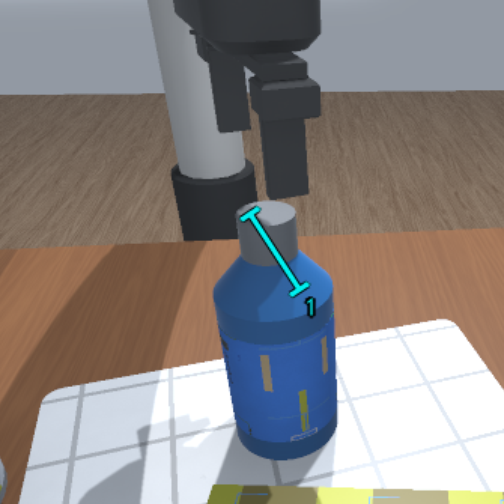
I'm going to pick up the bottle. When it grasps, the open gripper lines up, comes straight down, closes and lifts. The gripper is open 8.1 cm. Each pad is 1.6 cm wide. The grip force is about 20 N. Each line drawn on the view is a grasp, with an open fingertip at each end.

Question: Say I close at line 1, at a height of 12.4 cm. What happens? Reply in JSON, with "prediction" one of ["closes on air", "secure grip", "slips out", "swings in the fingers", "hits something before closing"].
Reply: {"prediction": "secure grip"}
